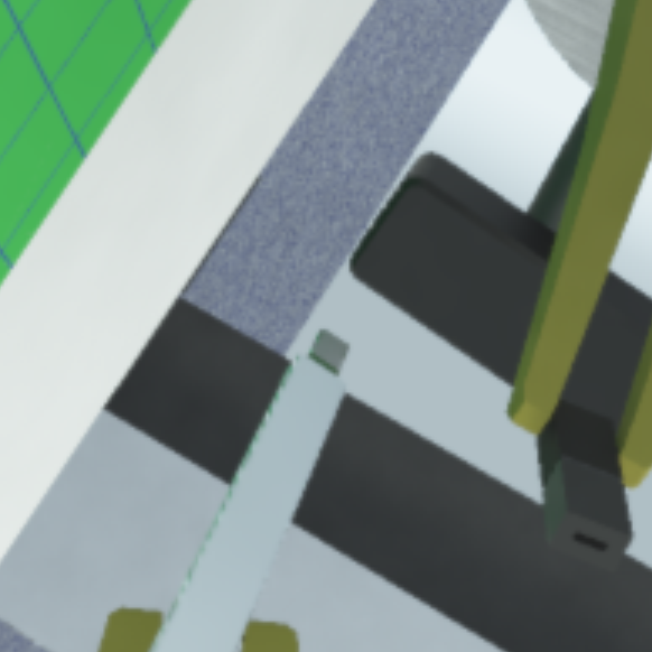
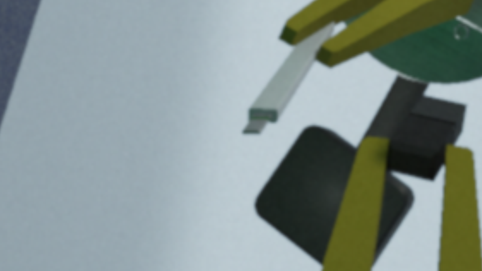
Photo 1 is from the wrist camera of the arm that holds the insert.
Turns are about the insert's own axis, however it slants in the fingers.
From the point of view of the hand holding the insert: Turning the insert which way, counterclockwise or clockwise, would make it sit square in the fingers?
Counterclockwise
